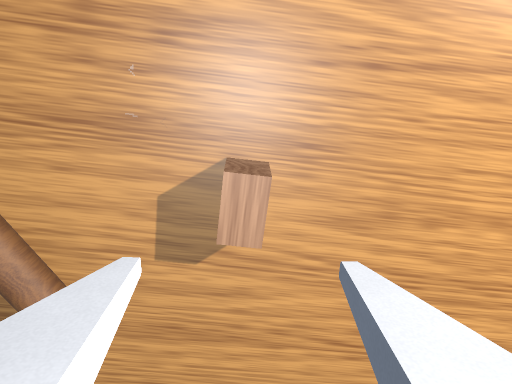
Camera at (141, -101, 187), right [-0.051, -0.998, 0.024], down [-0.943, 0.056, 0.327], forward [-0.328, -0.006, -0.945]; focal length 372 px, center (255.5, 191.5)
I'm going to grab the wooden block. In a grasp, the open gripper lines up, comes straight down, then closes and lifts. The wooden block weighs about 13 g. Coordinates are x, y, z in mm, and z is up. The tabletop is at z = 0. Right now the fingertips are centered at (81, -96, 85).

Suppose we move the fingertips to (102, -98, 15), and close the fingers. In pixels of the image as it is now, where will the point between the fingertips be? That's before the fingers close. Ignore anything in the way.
(244, 151)

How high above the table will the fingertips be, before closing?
15 mm

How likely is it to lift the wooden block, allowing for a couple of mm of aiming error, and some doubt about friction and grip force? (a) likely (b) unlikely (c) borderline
b
